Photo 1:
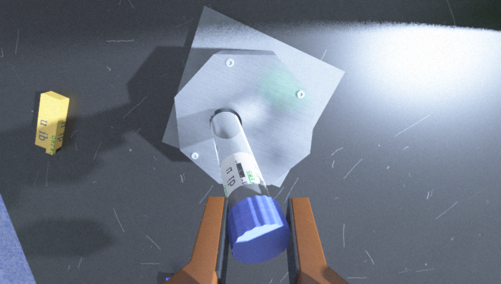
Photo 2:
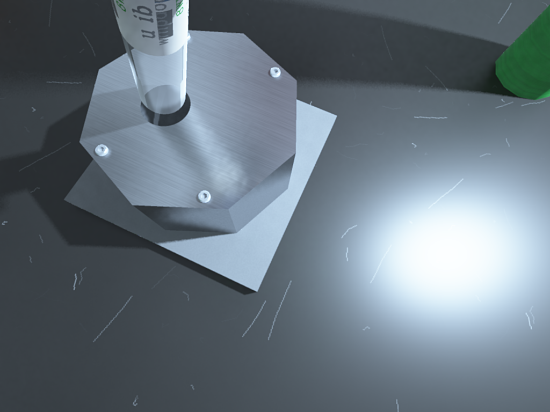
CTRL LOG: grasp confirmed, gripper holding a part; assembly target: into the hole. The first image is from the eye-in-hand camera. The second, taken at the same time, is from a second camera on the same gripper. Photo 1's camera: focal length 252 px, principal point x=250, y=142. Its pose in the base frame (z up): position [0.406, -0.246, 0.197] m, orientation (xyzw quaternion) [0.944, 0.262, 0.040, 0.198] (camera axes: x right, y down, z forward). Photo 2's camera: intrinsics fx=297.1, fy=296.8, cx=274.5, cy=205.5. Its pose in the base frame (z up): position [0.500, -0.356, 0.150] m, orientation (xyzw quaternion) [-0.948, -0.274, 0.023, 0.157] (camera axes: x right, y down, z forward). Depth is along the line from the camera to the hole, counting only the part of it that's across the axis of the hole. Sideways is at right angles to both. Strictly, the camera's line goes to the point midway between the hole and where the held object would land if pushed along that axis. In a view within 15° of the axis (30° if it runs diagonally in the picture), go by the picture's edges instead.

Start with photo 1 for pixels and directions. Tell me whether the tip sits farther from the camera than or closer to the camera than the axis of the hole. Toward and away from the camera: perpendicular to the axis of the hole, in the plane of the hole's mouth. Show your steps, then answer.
Photo 1: tip at x=224, y=123, hole at x=225, y=123
Photo 2: tip at x=162, y=94, hole at x=165, y=105
Let g be the gap along the axis, d the offset away from photo 1's camera, and s the offset to the right in photo 1
s ≈ -0.6 mm
In photo 1 it looks 0.3 mm out along the axis: 0.35 g + 0.94 d = 0.3
In photo 2 it looks 4.6 mm out along the axis: 0.64 g - 0.49 d - 0.59 s = 4.6
Solving: g = 5.4 mm, d = -1.7 mm
So: Closer
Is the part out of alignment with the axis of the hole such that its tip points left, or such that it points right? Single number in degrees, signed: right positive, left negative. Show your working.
Tip at x=224, y=123
50 mm back along its center line: x=240, y=172
If it were straight, that would be at x=212, y=157
The difference has a component of 31.9 px right
At about 2.0 px/mm, that's 31.9 / 2.0 = 16.0 mm
Its rear end leans asin(16.0 / 50) = 19° that way, so its tip points left
So: -19
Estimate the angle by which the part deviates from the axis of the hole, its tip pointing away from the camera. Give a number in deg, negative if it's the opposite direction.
-5
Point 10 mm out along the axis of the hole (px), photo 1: x=223, y=128
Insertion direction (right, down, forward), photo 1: [0.03, -0.39, 0.92]
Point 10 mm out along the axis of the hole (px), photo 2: x=158, y=90
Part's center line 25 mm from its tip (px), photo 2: x=158, y=62
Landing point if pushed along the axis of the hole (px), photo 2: x=166, y=101
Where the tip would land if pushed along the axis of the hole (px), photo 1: x=225, y=121
